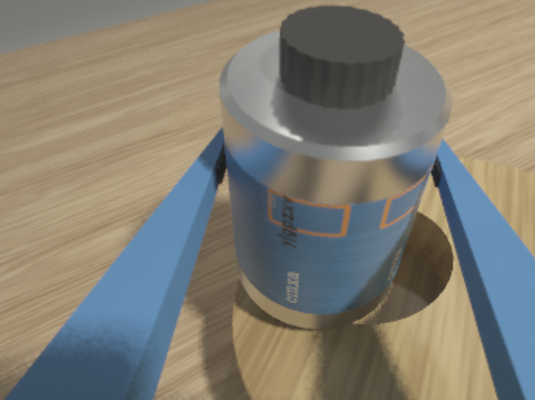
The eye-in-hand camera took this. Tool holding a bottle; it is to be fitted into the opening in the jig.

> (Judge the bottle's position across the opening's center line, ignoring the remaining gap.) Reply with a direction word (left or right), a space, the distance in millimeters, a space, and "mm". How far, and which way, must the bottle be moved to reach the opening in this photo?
right 20.2 mm
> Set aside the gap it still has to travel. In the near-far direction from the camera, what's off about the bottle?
It's too near the camera.
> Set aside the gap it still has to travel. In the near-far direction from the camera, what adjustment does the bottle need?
Move it farther from the camera.
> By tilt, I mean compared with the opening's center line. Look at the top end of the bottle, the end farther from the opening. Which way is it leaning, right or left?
Right
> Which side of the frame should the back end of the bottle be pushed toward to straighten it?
Left
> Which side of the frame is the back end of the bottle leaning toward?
Right
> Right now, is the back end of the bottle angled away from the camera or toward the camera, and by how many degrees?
Toward the camera, 12 degrees
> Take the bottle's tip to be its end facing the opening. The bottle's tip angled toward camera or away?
away
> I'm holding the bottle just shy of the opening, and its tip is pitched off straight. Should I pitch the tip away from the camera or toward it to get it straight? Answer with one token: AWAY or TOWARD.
TOWARD
